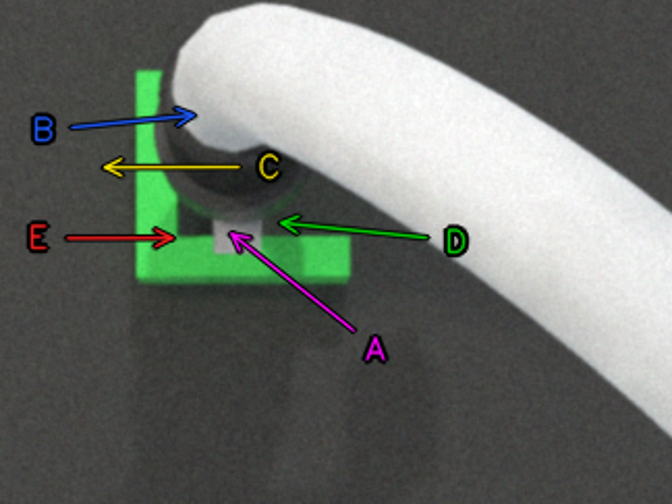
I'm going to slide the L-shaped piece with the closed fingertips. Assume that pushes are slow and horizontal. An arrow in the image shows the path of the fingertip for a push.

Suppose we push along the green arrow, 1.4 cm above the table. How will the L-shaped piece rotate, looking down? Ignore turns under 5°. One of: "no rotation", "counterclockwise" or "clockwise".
no rotation
